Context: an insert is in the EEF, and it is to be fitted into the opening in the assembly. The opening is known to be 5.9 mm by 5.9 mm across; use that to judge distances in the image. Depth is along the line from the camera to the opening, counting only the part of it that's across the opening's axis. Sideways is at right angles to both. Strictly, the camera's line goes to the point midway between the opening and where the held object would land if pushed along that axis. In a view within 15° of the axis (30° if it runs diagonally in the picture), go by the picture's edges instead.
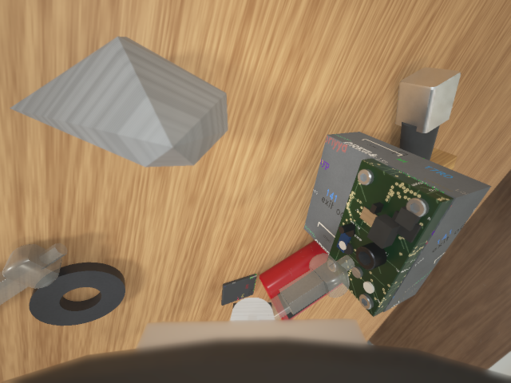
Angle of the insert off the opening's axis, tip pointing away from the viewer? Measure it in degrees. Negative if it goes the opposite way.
-17
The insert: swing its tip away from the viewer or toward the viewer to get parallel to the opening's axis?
away
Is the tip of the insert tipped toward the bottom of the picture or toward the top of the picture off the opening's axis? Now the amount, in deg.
up, 9°
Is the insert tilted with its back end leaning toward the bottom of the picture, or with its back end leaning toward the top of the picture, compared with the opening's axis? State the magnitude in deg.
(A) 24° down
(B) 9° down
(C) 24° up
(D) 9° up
B
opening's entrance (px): (364, 258)
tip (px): (350, 260)
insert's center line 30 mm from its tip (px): (290, 299)
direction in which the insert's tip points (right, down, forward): [0.87, -0.44, 0.22]
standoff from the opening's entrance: 0.7 cm
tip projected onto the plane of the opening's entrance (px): (361, 255)
